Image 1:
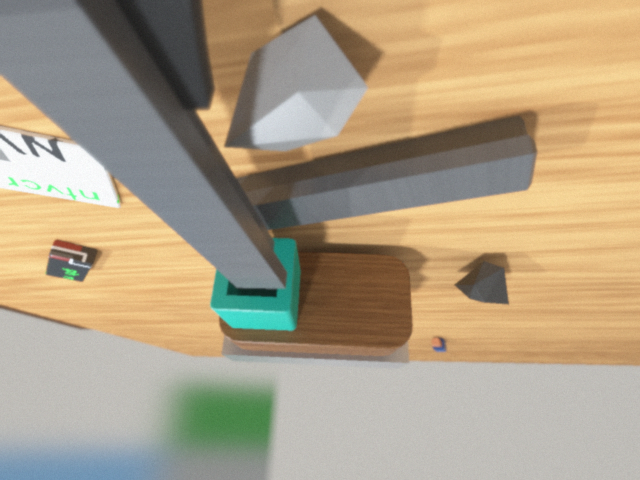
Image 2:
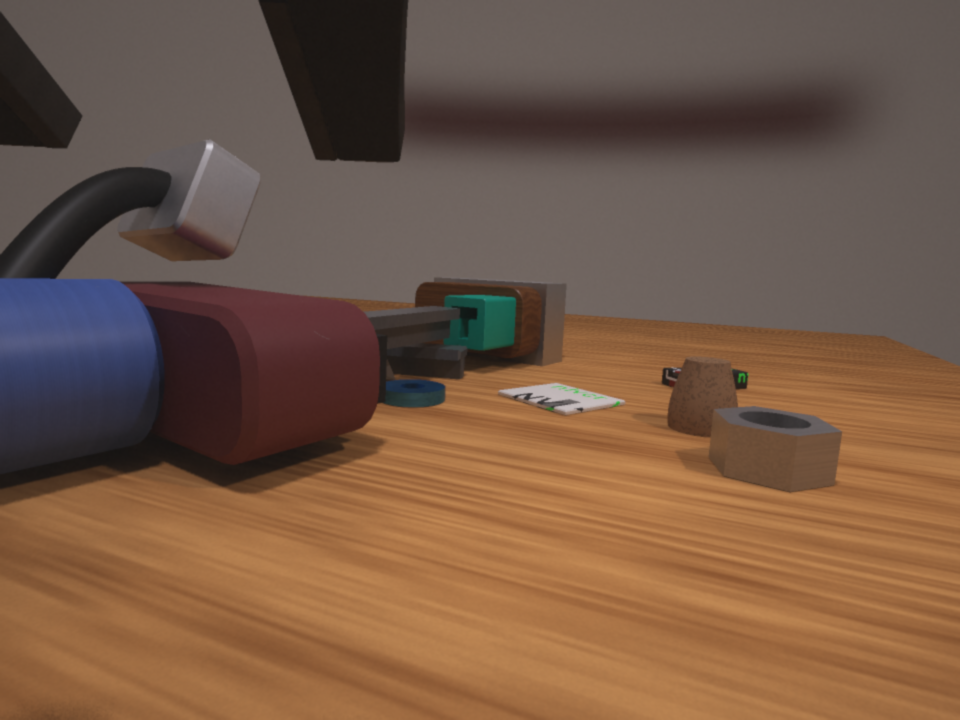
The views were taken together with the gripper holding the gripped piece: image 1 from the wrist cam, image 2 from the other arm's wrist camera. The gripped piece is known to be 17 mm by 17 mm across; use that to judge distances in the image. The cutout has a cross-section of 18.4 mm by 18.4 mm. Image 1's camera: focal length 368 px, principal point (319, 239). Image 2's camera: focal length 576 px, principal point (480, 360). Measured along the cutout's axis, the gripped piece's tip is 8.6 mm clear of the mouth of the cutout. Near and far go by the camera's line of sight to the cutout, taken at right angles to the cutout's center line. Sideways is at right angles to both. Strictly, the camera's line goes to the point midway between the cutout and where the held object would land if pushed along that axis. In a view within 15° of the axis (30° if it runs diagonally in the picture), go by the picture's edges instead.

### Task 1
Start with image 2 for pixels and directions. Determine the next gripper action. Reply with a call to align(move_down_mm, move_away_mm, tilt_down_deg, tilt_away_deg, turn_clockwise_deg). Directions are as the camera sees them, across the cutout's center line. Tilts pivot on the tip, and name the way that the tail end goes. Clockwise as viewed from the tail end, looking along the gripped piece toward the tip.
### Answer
align(1.3, -5.2, -1, 7, -1)
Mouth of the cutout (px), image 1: (254, 272)
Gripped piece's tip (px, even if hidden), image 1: (265, 265)
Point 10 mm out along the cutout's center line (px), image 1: (249, 262)
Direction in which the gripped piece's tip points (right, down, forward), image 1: [0.14, 0.42, 0.90]
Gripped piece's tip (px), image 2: (447, 322)
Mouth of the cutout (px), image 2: (463, 322)
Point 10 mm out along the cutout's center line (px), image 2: (453, 323)
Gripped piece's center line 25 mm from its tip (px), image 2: (423, 325)
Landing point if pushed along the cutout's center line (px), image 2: (456, 321)
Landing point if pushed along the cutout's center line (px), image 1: (268, 274)
